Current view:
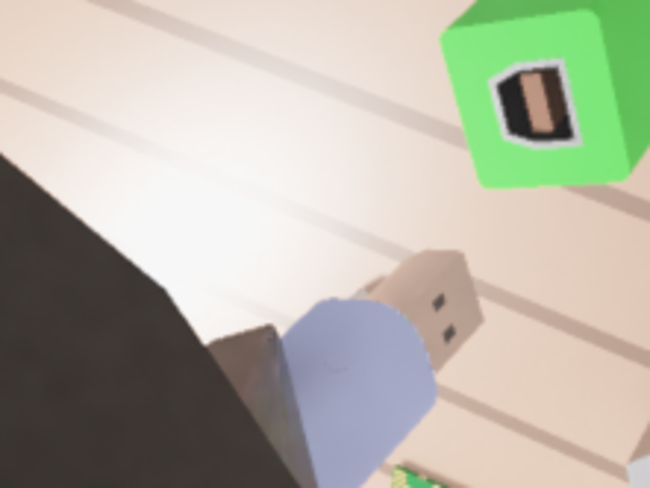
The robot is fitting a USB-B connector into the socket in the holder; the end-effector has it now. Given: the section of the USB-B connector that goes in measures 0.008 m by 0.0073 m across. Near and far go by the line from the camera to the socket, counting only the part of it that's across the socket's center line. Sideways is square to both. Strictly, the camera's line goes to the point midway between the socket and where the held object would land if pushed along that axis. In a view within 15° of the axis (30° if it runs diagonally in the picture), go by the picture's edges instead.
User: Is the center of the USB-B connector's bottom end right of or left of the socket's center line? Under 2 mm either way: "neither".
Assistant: Right

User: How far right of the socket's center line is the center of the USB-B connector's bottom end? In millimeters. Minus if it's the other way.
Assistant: 4.6

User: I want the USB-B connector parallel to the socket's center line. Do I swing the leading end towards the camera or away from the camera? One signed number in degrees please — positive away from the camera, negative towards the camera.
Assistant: 6

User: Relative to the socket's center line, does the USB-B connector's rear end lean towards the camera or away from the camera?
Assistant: Away

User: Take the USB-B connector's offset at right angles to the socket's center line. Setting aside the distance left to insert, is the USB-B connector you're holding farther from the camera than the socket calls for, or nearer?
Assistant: Farther

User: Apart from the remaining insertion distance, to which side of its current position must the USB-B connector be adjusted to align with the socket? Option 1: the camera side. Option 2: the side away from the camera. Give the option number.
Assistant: 1

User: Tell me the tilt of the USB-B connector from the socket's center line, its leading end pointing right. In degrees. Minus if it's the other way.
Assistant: 4

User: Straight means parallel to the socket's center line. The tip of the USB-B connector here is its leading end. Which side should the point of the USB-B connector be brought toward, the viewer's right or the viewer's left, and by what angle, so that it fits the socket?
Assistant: The viewer's left, 4°

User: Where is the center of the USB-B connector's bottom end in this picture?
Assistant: (445, 283)

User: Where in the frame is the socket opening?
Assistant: (534, 106)

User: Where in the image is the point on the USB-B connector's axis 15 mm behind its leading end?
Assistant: (358, 371)

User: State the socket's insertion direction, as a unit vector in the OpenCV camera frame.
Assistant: [0.47, -0.61, 0.64]

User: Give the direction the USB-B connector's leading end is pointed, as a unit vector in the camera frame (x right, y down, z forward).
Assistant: [0.57, -0.61, 0.55]

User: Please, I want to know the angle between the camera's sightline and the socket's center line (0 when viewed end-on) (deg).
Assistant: 34

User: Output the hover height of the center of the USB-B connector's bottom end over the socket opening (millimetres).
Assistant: 23.4

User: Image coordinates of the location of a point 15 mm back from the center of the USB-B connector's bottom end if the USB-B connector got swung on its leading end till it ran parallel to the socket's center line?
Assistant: (374, 370)

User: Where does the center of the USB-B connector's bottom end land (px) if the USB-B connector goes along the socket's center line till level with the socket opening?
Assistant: (536, 170)
